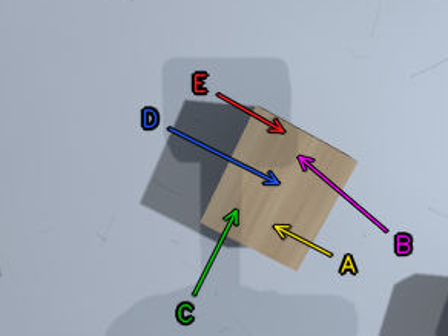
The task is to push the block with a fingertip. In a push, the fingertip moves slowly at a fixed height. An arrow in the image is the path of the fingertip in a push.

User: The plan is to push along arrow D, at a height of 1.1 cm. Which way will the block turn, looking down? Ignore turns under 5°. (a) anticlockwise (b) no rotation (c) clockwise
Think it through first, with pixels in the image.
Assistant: The push goes from (169, 128) to (278, 183).
In the image, it goes mostly right.
The center of mass is at (278, 186).
The push's line passes through the center of mass.
Pushing right, through the center of mass, slides it with almost no turn.
Answer: b
